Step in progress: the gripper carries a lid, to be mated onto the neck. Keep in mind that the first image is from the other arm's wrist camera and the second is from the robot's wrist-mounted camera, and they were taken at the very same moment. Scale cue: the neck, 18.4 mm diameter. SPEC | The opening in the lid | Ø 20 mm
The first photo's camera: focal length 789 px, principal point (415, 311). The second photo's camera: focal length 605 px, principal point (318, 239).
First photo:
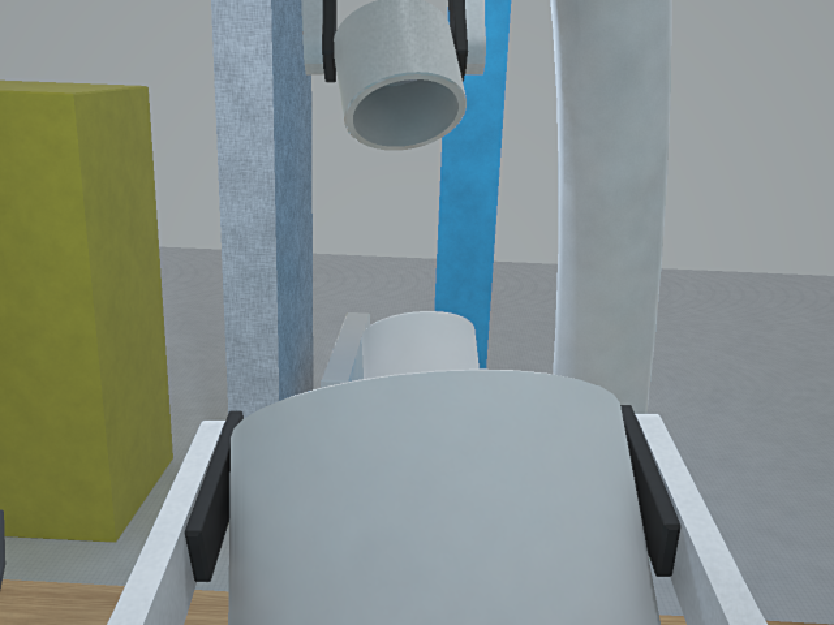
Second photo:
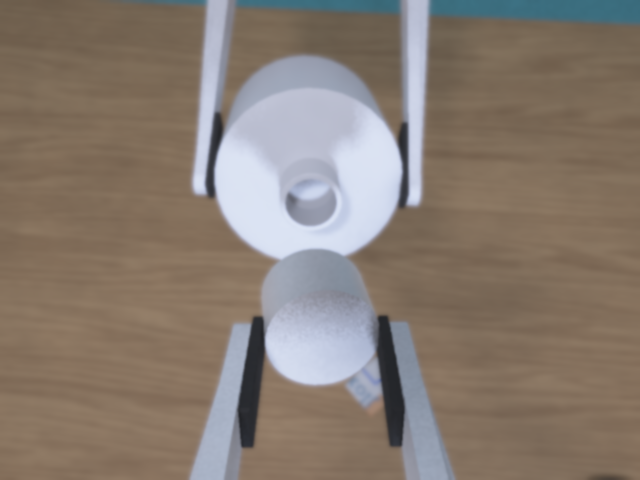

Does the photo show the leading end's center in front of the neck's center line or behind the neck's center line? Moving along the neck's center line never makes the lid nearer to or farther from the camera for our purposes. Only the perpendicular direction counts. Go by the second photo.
Behind
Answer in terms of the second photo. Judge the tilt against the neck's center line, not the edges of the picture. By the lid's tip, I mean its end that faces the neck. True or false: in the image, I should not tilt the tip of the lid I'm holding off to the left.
True
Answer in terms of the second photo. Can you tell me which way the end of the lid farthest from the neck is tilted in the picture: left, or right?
Right
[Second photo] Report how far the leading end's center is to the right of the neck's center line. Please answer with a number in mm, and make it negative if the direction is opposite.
-1.5
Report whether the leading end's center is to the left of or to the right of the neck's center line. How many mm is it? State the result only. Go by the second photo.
1.5 mm left
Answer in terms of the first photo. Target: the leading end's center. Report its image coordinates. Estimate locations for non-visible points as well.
(406, 115)
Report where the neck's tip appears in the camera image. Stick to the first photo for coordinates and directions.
(418, 332)
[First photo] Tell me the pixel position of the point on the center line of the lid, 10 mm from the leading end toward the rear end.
(397, 72)
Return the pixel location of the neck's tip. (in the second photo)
(311, 203)
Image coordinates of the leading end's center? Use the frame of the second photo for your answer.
(312, 293)
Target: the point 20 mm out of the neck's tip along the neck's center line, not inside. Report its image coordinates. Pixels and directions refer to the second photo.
(313, 234)
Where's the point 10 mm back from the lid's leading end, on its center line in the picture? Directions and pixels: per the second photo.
(318, 318)
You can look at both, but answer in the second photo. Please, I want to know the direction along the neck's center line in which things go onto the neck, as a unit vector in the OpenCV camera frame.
[-0.05, -0.46, 0.89]
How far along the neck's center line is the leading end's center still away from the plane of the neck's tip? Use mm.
44.7 mm
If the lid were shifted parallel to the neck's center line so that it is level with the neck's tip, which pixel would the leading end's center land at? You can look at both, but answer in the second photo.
(306, 210)
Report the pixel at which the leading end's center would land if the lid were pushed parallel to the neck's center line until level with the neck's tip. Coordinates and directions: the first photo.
(425, 337)
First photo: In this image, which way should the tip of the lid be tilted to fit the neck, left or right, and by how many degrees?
Left, 4.8 degrees
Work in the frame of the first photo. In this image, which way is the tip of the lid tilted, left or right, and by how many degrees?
Right, 4.8 degrees
